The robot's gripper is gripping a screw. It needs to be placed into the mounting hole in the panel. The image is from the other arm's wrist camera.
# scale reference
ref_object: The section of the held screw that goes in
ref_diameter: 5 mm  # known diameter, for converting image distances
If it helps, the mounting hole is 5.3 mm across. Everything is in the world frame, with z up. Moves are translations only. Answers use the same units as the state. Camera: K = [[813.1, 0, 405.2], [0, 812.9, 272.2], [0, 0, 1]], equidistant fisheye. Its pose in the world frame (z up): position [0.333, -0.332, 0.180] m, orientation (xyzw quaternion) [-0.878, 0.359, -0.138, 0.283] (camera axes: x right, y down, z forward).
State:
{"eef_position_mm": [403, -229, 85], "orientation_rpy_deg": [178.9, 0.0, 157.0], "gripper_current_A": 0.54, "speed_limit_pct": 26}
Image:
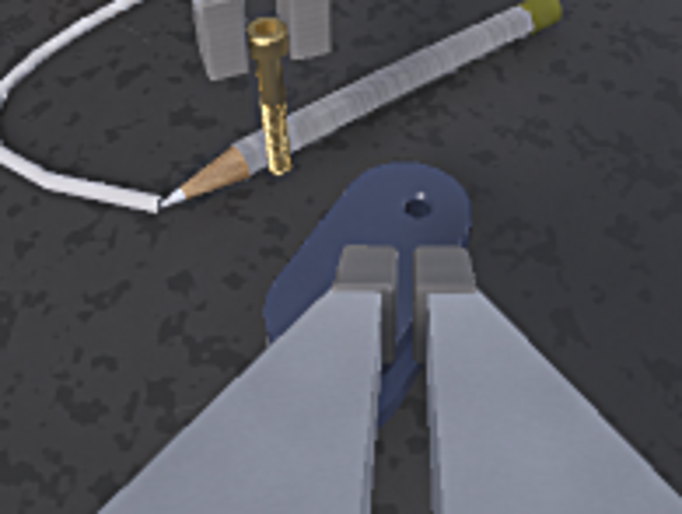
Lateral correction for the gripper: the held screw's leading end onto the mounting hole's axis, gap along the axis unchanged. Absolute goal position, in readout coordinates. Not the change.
[417, -256, 85]
